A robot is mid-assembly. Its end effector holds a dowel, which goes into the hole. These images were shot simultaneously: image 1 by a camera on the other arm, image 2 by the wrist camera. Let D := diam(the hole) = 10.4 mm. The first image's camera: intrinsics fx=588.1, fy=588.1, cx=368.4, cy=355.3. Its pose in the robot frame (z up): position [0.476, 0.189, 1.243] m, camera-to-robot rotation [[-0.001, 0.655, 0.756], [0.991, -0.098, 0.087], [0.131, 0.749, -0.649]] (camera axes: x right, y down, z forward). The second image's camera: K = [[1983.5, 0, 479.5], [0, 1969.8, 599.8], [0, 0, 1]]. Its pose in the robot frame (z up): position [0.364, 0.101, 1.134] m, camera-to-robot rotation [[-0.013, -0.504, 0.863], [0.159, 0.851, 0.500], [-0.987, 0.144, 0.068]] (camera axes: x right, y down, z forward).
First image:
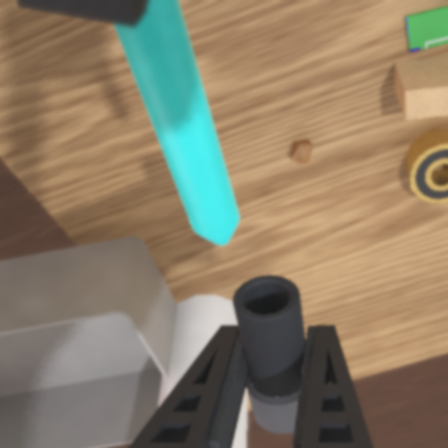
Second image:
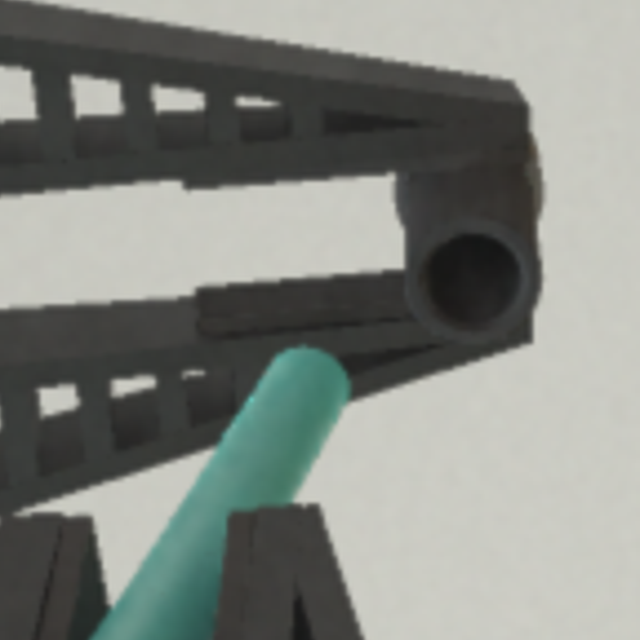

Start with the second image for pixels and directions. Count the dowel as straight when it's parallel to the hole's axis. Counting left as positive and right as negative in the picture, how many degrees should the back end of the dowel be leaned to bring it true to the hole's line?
-11°
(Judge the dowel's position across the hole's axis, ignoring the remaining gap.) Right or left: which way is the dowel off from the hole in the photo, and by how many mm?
Left, 15.2 mm
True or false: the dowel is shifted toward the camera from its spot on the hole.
True
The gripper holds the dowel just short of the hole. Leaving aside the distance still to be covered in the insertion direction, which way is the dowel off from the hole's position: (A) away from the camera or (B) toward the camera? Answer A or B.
B
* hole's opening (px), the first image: x=266, y=296
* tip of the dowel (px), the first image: x=222, y=239
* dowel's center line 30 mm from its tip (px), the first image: x=168, y=79
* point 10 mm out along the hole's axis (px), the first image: x=260, y=261
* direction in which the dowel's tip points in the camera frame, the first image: [0.01, 0.51, 0.86]
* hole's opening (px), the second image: x=473, y=281
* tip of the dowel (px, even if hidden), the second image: x=319, y=367
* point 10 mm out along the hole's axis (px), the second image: x=475, y=316
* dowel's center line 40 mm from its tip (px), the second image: x=201, y=564
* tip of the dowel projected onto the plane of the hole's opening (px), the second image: x=332, y=266
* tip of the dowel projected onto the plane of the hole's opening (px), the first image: x=246, y=346
